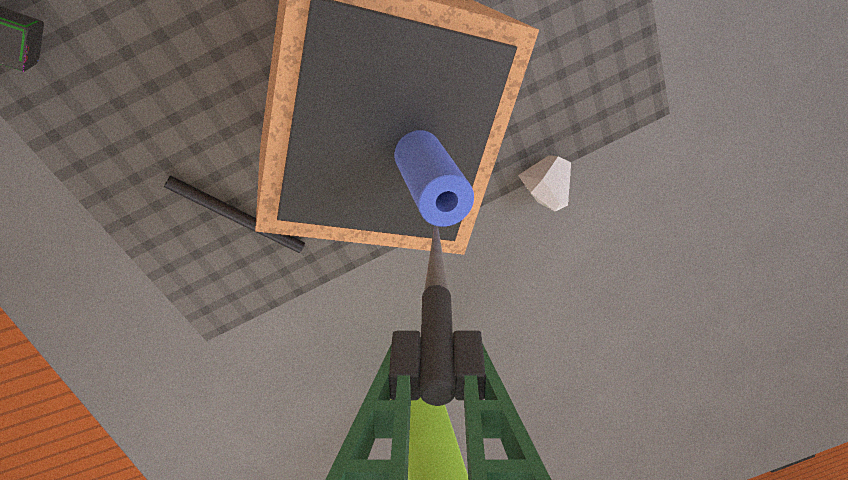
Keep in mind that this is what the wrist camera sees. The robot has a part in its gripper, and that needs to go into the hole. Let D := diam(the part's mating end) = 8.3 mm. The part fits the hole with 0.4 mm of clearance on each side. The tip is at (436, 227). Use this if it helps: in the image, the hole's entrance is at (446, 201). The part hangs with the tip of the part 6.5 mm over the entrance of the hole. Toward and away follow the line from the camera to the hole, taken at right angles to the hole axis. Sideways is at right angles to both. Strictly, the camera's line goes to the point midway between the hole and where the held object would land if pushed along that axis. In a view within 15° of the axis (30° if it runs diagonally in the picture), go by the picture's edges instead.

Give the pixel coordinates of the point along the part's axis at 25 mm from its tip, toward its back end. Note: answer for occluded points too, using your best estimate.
(436, 263)

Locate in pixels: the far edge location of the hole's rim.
(451, 210)

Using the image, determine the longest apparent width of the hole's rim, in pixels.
23

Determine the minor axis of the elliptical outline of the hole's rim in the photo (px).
20

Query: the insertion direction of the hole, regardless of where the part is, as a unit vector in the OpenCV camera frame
[-0.23, -0.50, 0.84]

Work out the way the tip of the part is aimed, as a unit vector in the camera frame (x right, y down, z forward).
[0.01, -0.51, 0.86]

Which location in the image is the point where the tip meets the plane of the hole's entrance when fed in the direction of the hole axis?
(432, 219)

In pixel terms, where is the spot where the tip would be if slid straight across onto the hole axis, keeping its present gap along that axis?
(451, 209)

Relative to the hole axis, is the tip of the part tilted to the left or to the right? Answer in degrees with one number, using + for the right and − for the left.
13

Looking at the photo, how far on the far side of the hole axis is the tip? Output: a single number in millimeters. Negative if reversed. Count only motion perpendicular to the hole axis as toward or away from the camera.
4

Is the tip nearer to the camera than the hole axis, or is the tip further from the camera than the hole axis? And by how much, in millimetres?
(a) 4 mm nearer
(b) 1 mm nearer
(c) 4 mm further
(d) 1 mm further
c

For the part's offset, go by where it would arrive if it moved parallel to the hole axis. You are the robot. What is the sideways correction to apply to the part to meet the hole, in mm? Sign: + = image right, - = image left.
+9 mm

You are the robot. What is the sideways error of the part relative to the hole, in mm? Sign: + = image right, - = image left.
-9 mm
